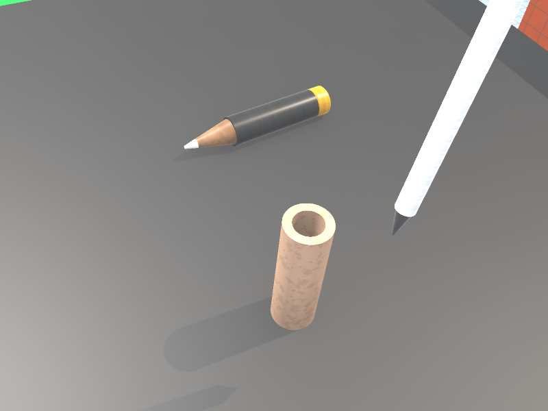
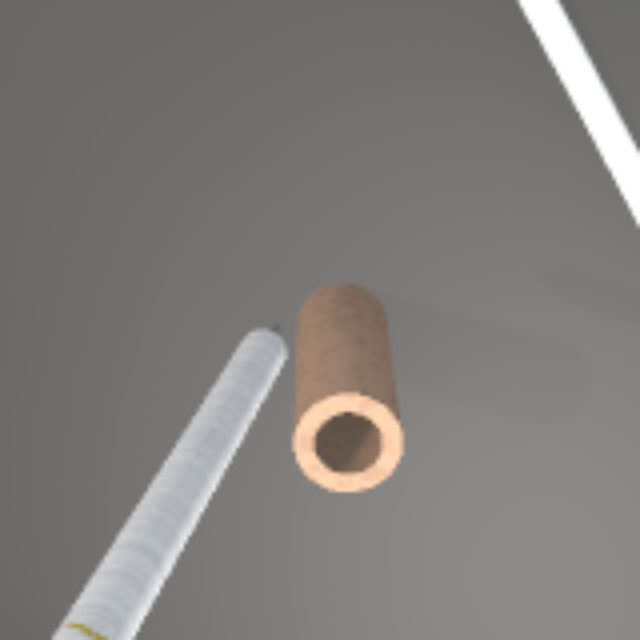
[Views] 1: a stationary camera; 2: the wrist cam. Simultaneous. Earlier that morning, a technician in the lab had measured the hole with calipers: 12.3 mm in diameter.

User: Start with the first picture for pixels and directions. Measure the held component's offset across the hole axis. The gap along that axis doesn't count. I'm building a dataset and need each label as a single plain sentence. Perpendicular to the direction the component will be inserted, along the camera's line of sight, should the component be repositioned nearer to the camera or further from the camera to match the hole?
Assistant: It should be repositioned further from the camera.
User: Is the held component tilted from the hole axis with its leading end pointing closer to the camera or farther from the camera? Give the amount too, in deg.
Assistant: Closer, 9°
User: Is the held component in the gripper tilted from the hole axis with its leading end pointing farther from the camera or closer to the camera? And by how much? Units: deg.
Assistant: Closer, 9°
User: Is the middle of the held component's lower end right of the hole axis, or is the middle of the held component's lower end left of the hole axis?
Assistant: Right
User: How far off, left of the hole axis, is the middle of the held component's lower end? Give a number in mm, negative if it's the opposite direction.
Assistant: -29
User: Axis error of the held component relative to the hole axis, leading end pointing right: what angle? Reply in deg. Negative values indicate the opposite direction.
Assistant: -6
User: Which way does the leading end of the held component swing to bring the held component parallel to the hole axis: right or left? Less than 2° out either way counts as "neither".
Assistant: Right
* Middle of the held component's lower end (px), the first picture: (392, 234)
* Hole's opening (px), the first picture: (308, 223)
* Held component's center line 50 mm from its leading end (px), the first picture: (453, 110)
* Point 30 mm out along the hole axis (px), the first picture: (319, 164)
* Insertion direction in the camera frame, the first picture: [-0.08, 0.66, 0.75]
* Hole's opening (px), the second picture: (348, 443)
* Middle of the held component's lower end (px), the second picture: (278, 325)
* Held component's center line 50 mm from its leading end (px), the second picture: (203, 453)
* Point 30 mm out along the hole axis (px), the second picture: (352, 523)
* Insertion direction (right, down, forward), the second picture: [0.00, -0.25, 0.97]
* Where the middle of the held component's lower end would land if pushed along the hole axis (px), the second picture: (280, 302)
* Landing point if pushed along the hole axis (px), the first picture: (386, 253)
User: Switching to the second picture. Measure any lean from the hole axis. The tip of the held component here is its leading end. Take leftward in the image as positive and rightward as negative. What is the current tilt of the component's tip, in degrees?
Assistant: -10°
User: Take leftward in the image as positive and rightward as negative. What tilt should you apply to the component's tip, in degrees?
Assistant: 10°
